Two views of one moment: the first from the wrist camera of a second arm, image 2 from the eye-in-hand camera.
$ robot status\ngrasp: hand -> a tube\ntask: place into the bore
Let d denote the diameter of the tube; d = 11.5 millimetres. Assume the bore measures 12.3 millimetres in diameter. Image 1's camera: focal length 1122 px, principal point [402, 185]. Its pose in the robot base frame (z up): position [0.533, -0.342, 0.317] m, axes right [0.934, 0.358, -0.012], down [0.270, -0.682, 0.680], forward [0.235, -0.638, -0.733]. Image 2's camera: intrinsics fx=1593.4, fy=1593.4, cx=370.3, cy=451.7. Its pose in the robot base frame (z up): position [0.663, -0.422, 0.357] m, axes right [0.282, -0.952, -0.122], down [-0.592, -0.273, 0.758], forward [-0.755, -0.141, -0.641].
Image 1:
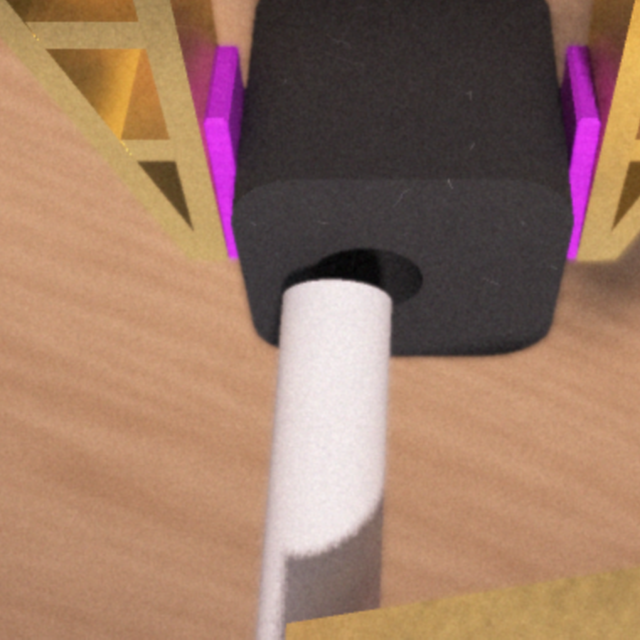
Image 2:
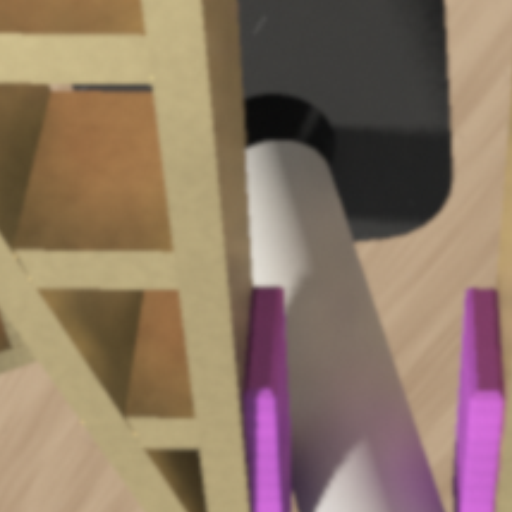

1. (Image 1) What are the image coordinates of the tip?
[337, 300]

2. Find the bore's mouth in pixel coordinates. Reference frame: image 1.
[366, 280]

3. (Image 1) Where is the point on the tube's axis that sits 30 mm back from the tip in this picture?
[319, 600]

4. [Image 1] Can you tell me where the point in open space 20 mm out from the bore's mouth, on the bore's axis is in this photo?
[362, 455]

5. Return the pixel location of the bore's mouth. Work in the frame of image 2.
[273, 145]

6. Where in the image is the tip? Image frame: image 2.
[273, 188]

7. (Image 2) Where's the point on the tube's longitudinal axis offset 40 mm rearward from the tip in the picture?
[366, 496]

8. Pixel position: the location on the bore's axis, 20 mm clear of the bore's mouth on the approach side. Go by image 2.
[276, 284]

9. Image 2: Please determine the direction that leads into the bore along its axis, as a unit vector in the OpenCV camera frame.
[-0.05, -0.75, 0.66]

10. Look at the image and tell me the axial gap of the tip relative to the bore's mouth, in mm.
2.8 mm

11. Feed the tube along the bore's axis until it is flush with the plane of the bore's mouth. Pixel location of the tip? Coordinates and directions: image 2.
[273, 170]

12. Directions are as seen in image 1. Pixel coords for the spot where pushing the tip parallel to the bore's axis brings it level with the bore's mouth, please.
[338, 278]

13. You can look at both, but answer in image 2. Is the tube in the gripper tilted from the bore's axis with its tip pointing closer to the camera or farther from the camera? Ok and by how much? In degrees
Closer, 0.6°

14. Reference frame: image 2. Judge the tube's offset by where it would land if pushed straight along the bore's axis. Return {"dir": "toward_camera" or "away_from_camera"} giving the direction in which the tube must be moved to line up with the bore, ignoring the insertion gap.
{"dir": "toward_camera"}

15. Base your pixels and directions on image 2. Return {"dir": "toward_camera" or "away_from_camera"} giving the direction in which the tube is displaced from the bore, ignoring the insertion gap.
{"dir": "away_from_camera"}

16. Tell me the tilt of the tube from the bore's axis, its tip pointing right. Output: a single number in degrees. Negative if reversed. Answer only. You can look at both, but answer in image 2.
-10.2

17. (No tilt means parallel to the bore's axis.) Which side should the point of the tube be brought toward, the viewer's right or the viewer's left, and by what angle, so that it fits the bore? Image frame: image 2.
The viewer's right, 10.2°
